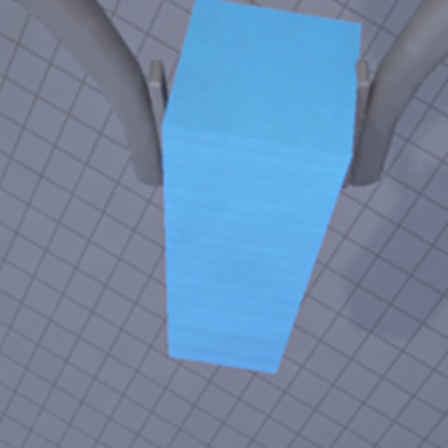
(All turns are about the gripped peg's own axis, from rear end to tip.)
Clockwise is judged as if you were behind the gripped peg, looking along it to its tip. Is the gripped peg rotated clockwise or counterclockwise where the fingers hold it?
clockwise
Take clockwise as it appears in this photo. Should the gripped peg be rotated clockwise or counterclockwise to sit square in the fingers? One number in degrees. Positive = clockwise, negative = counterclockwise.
-8
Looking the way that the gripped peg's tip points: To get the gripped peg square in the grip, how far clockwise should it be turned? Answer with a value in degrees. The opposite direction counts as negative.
-8
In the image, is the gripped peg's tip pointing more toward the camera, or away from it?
away
